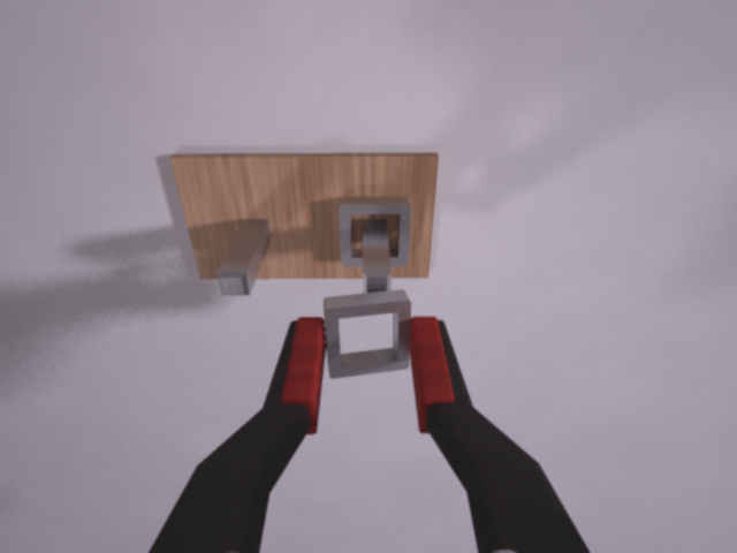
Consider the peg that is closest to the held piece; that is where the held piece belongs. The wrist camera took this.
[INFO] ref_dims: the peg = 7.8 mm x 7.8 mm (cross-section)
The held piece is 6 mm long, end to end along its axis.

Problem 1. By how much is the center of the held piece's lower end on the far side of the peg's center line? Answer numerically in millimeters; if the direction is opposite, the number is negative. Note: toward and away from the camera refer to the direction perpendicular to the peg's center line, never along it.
12.3
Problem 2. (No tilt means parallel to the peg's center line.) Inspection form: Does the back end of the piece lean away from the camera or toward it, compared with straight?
The back end leans 6° toward the camera.
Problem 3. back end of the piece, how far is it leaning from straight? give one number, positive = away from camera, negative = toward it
-6°
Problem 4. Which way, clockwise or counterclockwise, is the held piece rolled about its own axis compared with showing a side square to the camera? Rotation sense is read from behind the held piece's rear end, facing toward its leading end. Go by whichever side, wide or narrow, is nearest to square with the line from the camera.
Clockwise
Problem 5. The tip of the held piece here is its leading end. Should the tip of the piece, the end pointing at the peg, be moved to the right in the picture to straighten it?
Yes
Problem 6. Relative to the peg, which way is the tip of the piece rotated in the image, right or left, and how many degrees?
Left, 10 degrees
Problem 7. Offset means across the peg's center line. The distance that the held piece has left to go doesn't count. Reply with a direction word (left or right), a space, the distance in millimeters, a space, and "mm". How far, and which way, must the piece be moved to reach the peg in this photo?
right 3.5 mm
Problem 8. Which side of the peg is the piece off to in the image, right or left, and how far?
Left, 3.5 mm
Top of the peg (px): [376, 285]
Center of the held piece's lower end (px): [365, 327]
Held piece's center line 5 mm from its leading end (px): [368, 337]
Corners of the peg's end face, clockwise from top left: [366, 277], [387, 277], [387, 294], [366, 294]
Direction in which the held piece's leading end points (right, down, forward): [-0.18, -0.45, 0.88]
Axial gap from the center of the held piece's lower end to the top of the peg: 3.2 mm
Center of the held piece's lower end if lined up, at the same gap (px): [377, 292]
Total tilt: 12 deg
